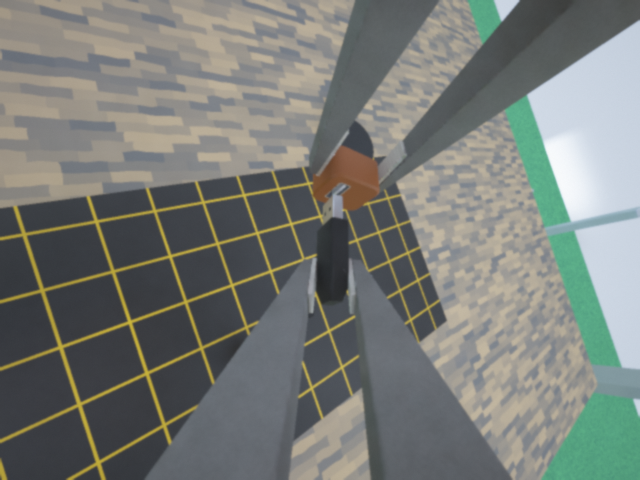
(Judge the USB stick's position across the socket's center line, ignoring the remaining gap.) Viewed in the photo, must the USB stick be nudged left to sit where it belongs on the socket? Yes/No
No
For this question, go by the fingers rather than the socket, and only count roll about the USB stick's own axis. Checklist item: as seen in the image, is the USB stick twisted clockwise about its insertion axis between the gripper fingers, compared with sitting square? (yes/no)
Yes
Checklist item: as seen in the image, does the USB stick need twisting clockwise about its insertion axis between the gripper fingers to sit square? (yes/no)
No
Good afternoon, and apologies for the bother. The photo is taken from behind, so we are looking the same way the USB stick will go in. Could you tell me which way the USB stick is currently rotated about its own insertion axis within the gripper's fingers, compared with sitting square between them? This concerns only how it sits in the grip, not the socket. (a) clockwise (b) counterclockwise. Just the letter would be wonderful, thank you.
a
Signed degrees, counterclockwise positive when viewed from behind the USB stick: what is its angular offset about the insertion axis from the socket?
+9
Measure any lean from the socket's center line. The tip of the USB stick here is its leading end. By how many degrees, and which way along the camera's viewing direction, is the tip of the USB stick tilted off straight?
3° toward the camera
